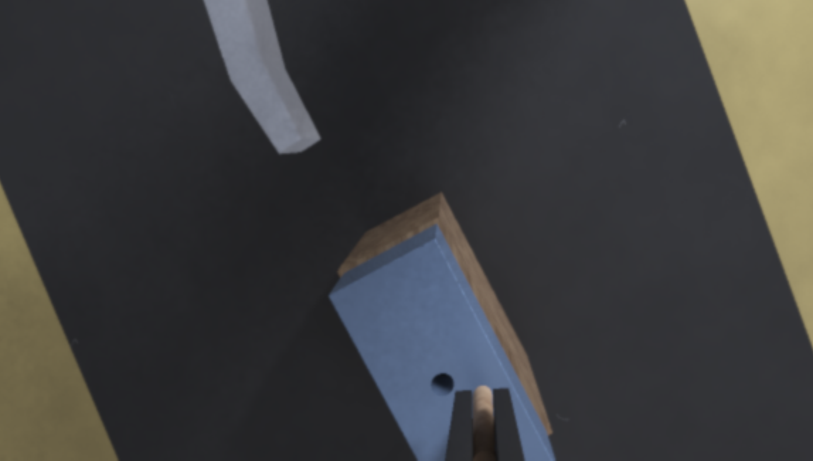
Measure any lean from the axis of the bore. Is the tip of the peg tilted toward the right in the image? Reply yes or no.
yes

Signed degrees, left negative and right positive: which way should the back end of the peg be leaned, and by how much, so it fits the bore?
+3°

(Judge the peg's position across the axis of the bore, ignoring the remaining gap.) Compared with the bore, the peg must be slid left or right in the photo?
Left

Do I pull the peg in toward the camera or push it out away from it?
Pull it in toward the camera, 3.9 mm.

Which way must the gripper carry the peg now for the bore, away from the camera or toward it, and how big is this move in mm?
Toward the camera, 3.9 mm.

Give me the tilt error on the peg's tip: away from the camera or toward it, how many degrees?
Away from the camera, 2°

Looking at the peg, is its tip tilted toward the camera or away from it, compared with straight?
away
